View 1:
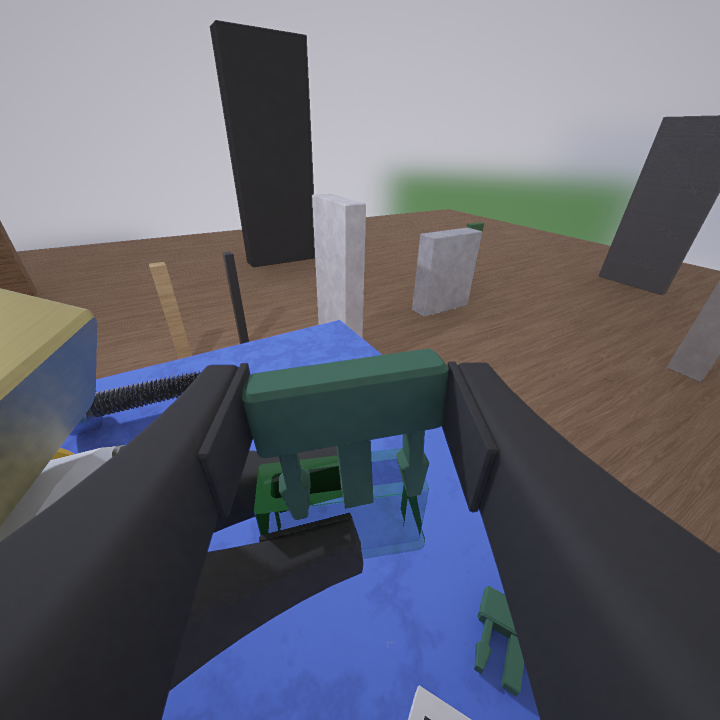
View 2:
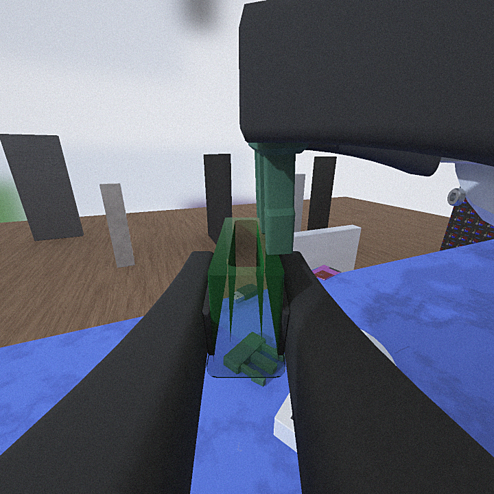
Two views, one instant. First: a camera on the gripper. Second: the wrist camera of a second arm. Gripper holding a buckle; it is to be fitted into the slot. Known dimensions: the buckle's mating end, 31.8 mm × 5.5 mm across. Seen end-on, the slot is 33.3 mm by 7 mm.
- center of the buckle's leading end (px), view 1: (357, 496)
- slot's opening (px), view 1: (341, 477)
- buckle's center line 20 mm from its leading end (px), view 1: (351, 429)
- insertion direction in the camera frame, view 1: [-0.01, 0.84, 0.54]
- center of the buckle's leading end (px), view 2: (271, 230)
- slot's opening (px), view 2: (246, 237)
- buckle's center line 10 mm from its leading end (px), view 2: (270, 191)
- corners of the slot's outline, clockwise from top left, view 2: (235, 220), (257, 220), (264, 266), (227, 266)
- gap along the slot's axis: 1 mm
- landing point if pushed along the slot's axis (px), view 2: (271, 233)
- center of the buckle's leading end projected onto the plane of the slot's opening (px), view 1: (357, 499)
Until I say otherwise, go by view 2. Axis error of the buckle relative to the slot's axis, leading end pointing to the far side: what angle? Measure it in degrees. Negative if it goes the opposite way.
3
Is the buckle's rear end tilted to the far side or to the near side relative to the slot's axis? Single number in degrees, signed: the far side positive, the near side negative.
-3
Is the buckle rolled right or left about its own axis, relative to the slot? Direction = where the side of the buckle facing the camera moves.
right
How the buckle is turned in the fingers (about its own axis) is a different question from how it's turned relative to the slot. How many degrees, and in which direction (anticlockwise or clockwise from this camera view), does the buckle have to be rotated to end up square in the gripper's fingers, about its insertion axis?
9°, clockwise
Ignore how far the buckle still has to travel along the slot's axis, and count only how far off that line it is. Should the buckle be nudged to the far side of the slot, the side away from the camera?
No
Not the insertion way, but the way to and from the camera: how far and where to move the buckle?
3 mm closer to the camera
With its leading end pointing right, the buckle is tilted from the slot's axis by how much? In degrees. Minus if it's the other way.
3
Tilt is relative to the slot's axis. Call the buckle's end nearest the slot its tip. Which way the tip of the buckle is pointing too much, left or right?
It points too much to the right.
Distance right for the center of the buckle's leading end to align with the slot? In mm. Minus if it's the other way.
-6
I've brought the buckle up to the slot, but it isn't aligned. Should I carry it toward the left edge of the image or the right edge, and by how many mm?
The left edge, 6 mm
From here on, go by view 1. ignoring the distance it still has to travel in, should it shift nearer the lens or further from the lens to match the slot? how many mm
further from the lens, 6 mm
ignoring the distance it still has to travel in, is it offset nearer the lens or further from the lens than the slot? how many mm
nearer the lens, 6 mm
